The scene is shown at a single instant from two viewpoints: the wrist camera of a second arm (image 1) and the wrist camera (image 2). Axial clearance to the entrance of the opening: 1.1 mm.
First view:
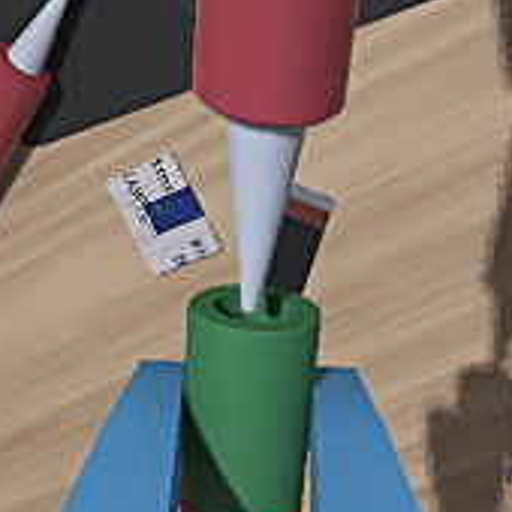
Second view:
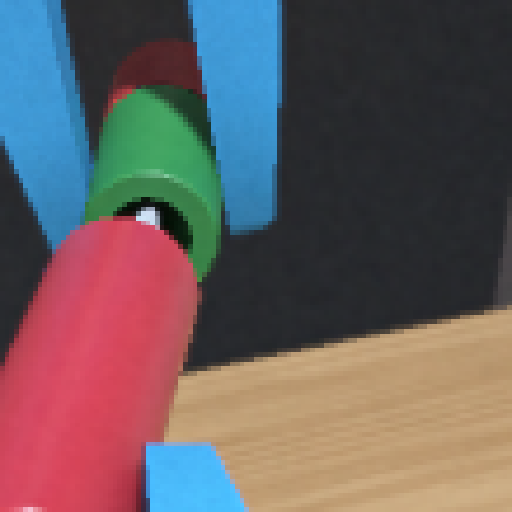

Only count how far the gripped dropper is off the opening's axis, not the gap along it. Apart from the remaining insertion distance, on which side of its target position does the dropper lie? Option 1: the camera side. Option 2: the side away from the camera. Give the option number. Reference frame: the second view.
1
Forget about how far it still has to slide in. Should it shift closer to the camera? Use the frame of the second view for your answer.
No
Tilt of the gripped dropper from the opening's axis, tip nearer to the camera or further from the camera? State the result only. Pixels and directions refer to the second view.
further
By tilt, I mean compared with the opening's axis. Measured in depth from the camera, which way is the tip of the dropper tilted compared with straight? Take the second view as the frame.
Away from the camera
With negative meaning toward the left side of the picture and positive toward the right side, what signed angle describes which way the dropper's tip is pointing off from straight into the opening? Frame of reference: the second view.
+3°
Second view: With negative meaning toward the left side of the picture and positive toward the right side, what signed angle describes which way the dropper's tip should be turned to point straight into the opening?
-3°
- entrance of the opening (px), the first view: (255,306)
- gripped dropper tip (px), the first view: (249,307)
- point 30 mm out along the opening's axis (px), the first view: (271,74)
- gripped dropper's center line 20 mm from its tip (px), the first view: (262,162)
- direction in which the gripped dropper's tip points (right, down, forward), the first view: [-0.11, 0.76, 0.64]
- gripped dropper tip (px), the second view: (148,216)
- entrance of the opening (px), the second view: (149,238)
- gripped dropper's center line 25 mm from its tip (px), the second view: (125,283)
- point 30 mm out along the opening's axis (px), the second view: (131,352)
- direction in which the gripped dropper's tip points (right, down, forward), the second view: [0.11, -0.55, 0.83]
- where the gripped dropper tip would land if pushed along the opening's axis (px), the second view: (149,212)
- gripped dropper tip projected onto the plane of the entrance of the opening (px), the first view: (249,315)
